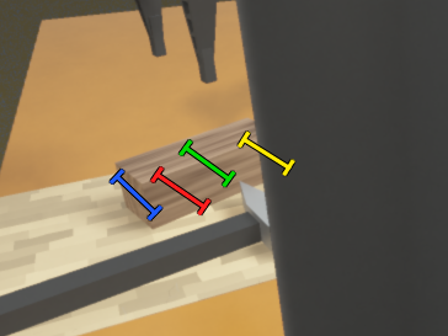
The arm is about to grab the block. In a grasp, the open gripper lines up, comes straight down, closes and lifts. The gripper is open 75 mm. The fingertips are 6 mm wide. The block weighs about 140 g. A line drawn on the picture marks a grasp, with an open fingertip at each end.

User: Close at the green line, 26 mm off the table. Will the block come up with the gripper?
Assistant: Yes.
